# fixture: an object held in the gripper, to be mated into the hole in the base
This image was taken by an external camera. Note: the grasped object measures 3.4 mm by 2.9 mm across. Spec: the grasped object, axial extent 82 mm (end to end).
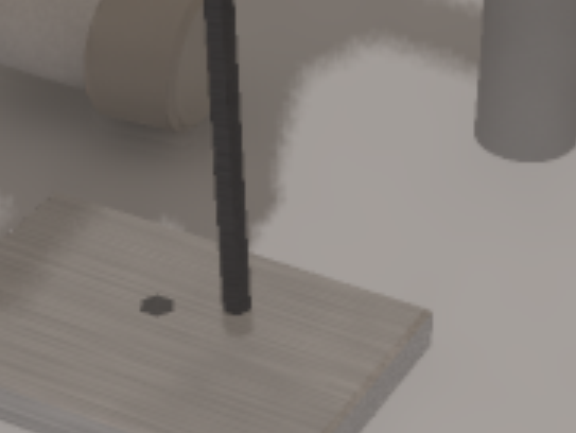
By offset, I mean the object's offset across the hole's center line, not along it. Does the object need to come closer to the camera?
No.
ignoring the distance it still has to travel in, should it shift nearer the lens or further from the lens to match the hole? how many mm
further from the lens, 5.7 mm
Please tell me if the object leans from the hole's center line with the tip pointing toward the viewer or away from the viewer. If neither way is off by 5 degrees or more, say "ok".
ok
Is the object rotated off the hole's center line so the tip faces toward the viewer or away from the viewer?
toward
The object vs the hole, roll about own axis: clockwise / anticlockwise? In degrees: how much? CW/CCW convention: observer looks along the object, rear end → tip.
Can't tell exactly from this view: probably between 17 degrees clockwise and 24 degrees anticlockwise. A closer look or another angle would help.
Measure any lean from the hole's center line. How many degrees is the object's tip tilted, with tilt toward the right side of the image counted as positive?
3°
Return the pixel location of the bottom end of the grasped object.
(236,308)
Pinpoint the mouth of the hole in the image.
(157,305)
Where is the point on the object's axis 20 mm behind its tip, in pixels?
(227,147)
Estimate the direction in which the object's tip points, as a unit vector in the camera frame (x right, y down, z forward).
[0.03, 0.86, 0.50]
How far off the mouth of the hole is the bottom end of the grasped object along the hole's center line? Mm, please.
3.7 mm
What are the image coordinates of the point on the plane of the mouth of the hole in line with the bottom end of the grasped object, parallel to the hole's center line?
(236,335)
